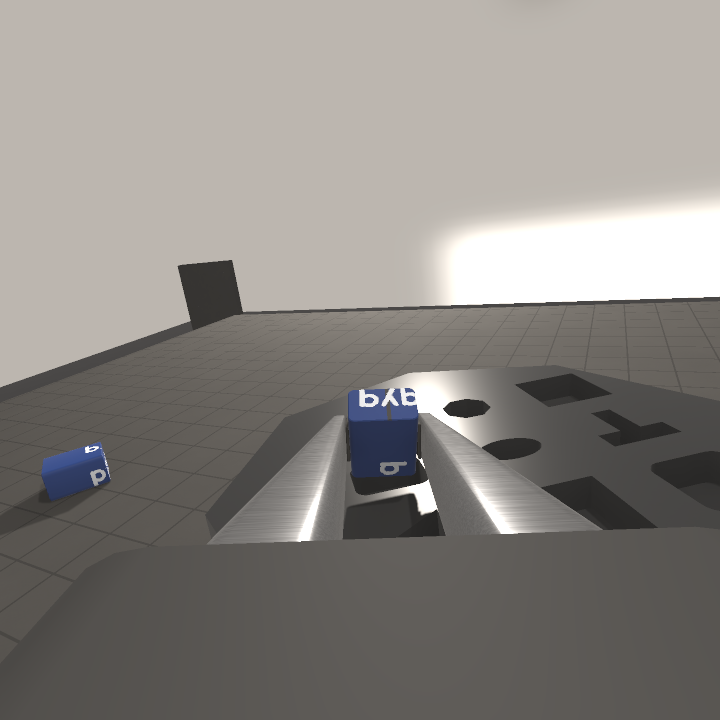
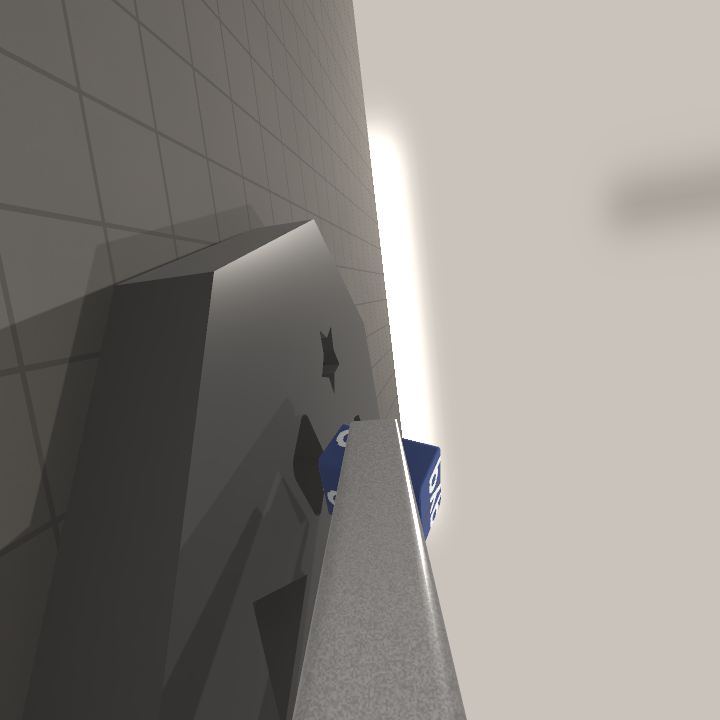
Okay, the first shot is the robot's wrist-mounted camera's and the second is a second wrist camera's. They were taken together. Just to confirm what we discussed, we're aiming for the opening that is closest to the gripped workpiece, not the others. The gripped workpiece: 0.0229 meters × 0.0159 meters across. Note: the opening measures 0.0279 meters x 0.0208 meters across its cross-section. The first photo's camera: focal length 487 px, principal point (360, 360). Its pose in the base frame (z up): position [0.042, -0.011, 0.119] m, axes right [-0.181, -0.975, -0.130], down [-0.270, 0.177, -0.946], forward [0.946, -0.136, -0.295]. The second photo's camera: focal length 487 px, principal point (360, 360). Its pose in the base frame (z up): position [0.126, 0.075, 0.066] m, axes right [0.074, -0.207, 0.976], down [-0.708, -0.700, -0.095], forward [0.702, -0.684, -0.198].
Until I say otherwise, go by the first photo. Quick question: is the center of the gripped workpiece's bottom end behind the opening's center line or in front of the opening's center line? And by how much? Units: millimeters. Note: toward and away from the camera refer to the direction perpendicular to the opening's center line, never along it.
in front, 3.1 mm
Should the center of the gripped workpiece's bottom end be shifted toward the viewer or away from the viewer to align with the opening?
away
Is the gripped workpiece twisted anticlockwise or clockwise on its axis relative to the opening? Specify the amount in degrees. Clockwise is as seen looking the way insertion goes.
clockwise, 11°
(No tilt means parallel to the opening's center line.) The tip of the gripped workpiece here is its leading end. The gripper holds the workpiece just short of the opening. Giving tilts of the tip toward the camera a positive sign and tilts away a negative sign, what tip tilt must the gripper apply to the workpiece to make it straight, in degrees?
+19°
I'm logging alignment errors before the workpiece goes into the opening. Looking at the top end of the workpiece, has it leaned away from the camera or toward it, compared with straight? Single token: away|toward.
toward
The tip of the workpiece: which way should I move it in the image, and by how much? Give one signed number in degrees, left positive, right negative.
-5°
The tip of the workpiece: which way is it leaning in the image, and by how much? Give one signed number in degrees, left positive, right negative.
5°
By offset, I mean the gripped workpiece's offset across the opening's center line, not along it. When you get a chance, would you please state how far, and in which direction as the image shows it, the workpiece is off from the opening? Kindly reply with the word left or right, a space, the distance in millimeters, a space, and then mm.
left 1.5 mm
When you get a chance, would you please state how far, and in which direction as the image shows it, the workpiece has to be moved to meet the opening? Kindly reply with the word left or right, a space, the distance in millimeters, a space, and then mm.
right 1.5 mm
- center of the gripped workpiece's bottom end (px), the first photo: (382, 460)
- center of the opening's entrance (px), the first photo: (388, 474)
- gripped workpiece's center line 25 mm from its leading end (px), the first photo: (382, 409)
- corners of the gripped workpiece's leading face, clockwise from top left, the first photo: (351, 445), (411, 443), (416, 475), (351, 478)
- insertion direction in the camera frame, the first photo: [0.13, 0.95, 0.30]
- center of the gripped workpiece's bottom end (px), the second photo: (336, 469)
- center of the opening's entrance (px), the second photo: (311, 465)
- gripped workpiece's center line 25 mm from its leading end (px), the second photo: (422, 494)
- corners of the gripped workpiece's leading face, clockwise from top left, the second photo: (344, 420), (353, 476), (328, 517), (316, 460)
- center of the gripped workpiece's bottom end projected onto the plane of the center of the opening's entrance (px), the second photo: (308, 470)
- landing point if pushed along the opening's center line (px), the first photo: (385, 479)
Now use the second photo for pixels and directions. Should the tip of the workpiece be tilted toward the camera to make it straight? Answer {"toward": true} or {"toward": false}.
{"toward": true}
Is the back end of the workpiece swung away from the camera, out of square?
No
